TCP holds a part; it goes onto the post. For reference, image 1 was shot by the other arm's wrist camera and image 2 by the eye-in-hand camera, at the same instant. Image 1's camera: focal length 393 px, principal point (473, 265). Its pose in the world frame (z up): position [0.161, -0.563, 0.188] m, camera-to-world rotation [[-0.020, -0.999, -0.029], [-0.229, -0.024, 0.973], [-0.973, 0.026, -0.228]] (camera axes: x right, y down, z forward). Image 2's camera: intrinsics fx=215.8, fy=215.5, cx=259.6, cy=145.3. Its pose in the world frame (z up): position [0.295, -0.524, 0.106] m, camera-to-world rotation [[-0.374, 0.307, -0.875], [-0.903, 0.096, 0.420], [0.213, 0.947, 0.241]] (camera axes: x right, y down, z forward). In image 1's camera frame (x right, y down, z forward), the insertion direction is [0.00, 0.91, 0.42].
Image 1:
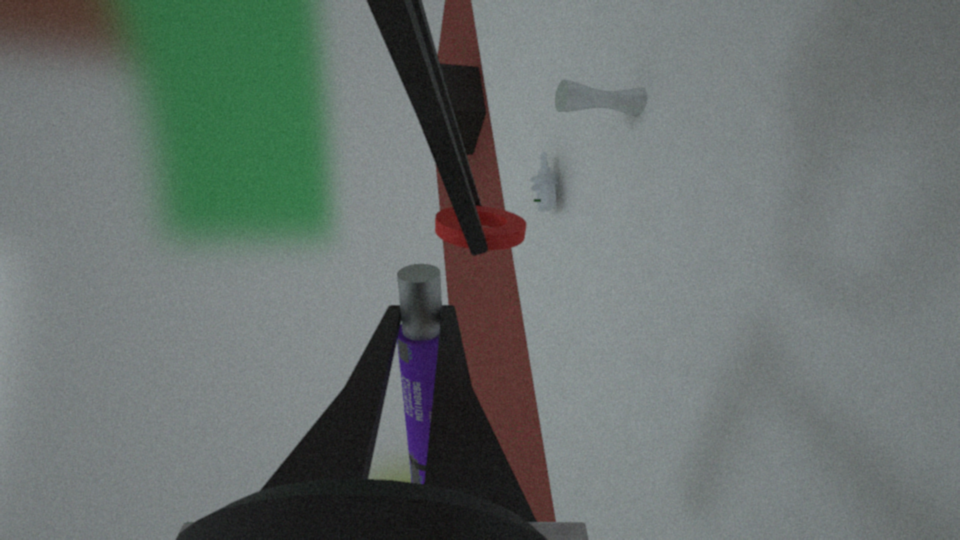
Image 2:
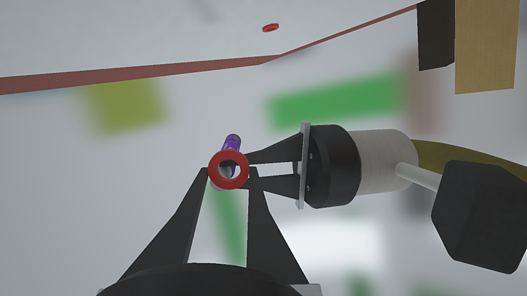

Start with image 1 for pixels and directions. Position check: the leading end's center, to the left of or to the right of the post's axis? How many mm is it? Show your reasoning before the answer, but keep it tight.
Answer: Leading end at (479, 233), post at (418, 272)
Gap along the axis ≈ 20.2 mm
Pushed straight on, it lands at (479, 286)
Its miss has a component of 60.1 px to the right
Scale that way ≈ 2.7 px/mm
Offset = 60.1 / 2.7 = 22.3 mm
So: 22.3 mm right
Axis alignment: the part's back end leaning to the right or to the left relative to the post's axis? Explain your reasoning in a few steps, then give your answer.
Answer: Leading end at (479, 233)
10 mm back along its center line: (482, 204)
If it were straight, that would be at (479, 204)
The difference has a component of 2.6 px to the right
At about 3.06 px/mm, that's 2.6 / 3.06 = 0.8 mm
Its back end leans asin(0.8 / 10) = 5° that way, so its leading end points to the left
So: Right
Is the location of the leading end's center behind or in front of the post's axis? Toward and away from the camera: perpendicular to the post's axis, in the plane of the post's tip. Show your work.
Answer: Image 1: leading end at (479, 233), post at (418, 272)
Image 2: leading end at (229, 168), post at (219, 183)
Let g be the gap along the axis, d the offset away from image 1's camera, and s the offset to the right in image 1
s ≈ 22.3 mm
In image 1 it looks 11.7 mm out along the axis: 0.9 g + 0.43 d - 0.03 s = 11.7
In image 2 it looks 3.5 mm across the axis (right is positive): -0.92 d - 0.4 s = 3.5
Solving: g = 20.2 mm, d = -13.5 mm
So: In front
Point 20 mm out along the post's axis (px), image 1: (415, 223)
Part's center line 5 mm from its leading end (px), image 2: (228, 170)
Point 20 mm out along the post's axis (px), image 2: (215, 195)
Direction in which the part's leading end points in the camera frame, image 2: [-0.02, -0.23, 0.97]
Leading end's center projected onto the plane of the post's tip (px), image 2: (232, 158)
